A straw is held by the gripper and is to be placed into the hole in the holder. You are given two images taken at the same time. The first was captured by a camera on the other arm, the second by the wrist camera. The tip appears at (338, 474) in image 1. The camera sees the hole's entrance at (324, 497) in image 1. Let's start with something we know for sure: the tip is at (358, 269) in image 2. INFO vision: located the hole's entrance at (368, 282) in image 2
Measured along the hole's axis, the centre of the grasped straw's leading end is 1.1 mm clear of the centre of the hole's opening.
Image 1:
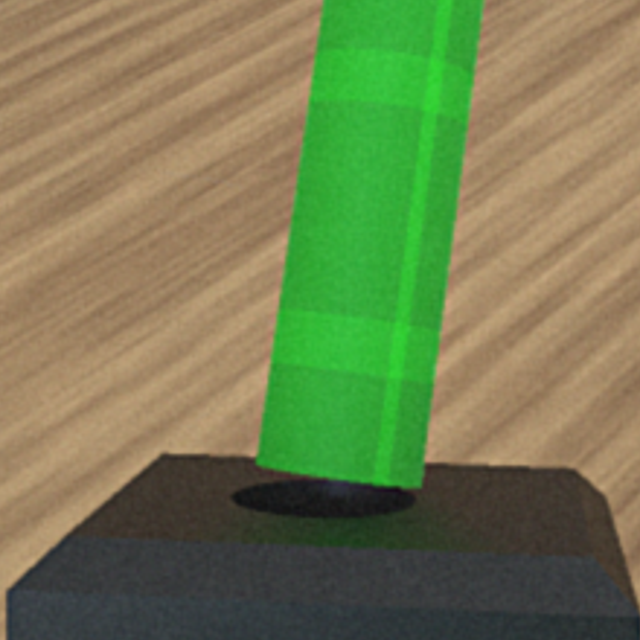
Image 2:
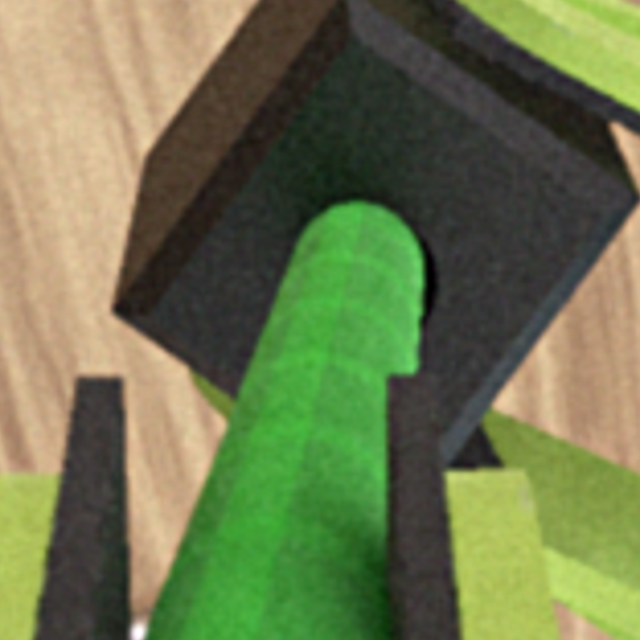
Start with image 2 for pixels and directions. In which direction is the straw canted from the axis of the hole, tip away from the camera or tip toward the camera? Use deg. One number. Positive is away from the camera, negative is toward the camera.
10.2
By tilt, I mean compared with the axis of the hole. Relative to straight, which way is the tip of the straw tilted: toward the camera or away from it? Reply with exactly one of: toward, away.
away
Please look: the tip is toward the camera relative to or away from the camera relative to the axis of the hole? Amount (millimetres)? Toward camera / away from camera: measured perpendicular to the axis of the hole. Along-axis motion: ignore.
toward, 1.5 mm
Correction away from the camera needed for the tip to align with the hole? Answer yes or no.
yes
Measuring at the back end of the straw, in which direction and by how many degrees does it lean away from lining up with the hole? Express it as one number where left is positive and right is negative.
+3.0°
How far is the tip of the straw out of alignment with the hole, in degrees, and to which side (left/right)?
3.0 degrees, right
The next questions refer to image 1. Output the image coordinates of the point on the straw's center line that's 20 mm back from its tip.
(384, 139)
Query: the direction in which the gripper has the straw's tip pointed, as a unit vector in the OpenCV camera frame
[-0.14, 0.98, -0.15]
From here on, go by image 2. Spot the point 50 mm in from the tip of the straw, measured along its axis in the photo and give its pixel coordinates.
(319, 434)
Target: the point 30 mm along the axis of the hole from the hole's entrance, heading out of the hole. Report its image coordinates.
(382, 454)
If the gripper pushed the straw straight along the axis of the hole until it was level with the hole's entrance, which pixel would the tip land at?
(357, 264)
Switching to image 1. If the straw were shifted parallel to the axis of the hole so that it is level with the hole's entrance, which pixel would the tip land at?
(337, 492)
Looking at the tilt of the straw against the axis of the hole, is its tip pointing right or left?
left
